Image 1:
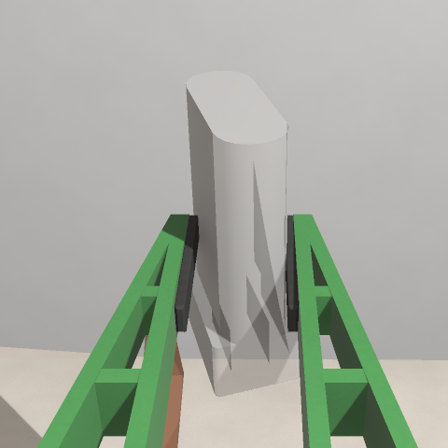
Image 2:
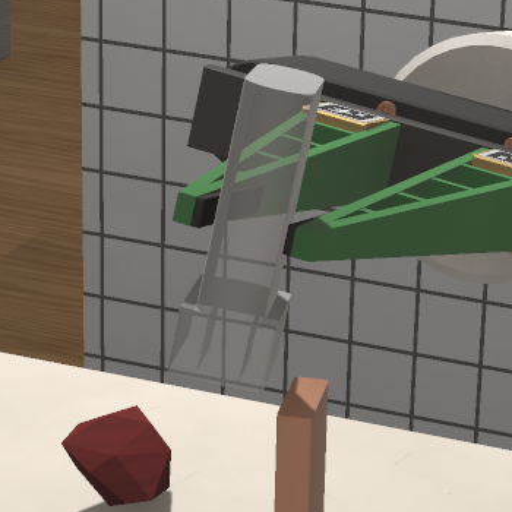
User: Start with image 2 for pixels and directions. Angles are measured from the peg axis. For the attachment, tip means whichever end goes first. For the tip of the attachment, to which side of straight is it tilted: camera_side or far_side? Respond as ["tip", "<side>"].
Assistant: ["tip", "camera_side"]

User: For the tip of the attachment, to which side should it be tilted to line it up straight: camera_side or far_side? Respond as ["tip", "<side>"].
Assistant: ["tip", "far_side"]

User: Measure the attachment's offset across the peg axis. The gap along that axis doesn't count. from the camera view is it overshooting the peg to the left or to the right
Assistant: to the left

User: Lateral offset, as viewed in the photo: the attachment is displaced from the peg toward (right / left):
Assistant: Left

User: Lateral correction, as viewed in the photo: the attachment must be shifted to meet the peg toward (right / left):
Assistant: Right

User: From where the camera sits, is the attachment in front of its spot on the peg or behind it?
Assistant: behind

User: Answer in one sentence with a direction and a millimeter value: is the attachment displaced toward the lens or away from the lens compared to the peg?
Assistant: It is displaced 5.9 mm away from the lens.

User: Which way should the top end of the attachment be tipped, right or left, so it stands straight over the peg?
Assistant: It should be tipped left.

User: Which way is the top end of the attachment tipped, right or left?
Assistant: It's tipped right.

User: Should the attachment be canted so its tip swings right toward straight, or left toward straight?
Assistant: Right
